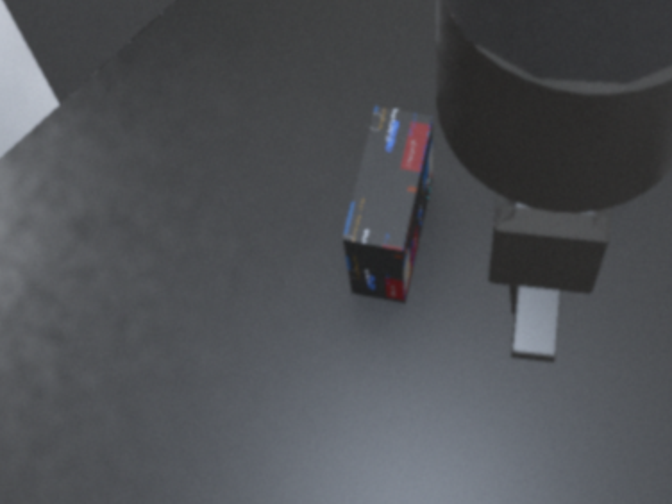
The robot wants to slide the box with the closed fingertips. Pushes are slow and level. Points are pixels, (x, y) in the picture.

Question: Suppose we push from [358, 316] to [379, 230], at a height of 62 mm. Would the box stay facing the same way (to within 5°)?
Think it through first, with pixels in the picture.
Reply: In the picture, it goes mostly up.
The center of mass is at [390, 207]. Projected to the push's height, it's at [389, 185].
The push's line passes through the center of mass.
Pushing up, through the center of mass, slides it with almost no turn.
Answer: Yes.
